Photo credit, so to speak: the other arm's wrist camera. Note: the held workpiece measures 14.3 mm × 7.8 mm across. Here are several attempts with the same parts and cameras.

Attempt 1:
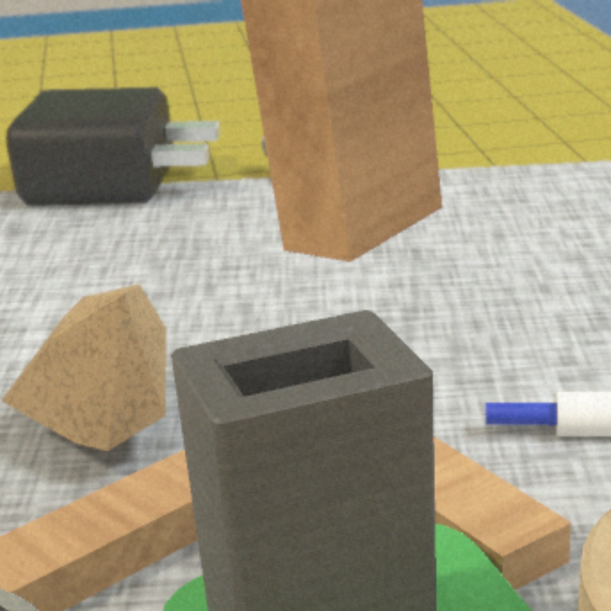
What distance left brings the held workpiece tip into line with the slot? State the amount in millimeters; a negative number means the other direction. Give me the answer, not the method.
8

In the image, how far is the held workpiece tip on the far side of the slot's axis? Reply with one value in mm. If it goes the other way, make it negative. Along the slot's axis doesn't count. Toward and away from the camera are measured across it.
-18

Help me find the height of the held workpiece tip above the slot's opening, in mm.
22 mm

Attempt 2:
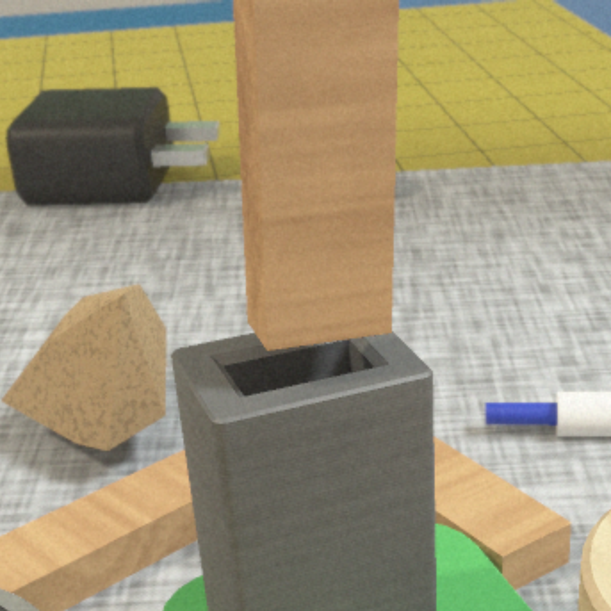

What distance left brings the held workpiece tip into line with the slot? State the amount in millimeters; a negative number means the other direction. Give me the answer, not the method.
3

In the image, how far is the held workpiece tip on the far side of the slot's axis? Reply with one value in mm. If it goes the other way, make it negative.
-2

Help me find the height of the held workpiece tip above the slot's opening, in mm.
5 mm
